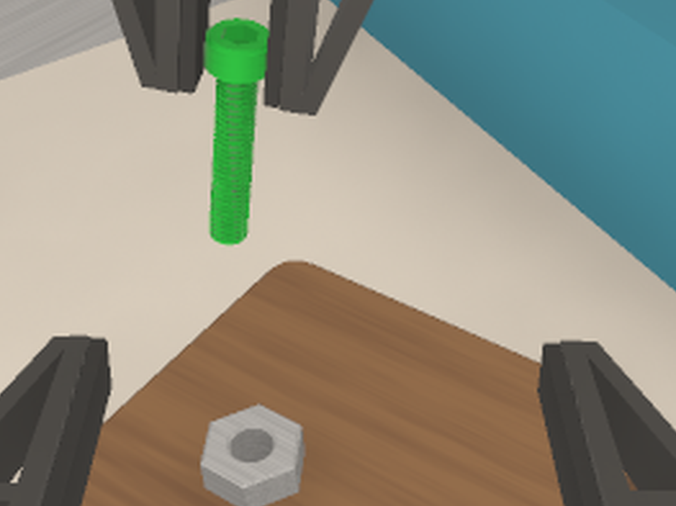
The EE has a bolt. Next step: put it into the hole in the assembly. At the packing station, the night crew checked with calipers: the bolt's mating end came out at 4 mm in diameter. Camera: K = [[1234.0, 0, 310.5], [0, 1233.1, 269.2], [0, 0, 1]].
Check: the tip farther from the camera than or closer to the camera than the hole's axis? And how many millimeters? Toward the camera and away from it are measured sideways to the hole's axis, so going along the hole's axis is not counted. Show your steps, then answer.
Tip at (228, 233), hole at (251, 442)
Gap along the axis ≈ 33.8 mm
Pushed straight in, it lands at (260, 448)
Its miss has a component of 7.0 px closer to the camera
Scale that way ≈ 6.35 px/mm
Offset = 7.0 / 6.35 = 1.1 mm
Final answer: closer, 1.1 mm
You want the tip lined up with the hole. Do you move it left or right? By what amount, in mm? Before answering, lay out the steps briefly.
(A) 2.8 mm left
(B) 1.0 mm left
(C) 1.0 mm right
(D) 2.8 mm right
Tip at (228, 233), hole at (251, 442)
Gap along the axis ≈ 33.8 mm
Pushed straight in, it lands at (260, 448)
Its miss has a component of 8.3 px right
Scale that way ≈ 8.34 px/mm
Offset = 8.3 / 8.34 = 1.0 mm
Final answer: B
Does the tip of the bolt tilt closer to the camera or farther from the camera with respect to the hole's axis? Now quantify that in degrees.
farther, 2 degrees
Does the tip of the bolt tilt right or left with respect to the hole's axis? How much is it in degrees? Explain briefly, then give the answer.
Tip at (228, 233)
20 mm back along its center line: (238, 66)
If it were straight, that would be at (203, 65)
The difference has a component of 34.6 px right
At about 11.0 px/mm, that's 34.6 / 11.0 = 3.1 mm
Its top leans asin(3.1 / 20) = 9° that way, so its tip points left
Final answer: left, 9 degrees
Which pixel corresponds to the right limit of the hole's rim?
(273, 439)
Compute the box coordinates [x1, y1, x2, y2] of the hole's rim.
[229, 426, 273, 460]
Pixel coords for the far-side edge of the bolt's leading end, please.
(226, 220)
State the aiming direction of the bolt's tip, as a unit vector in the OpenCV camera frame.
[-0.09, 0.74, 0.67]
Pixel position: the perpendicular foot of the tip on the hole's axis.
(217, 228)
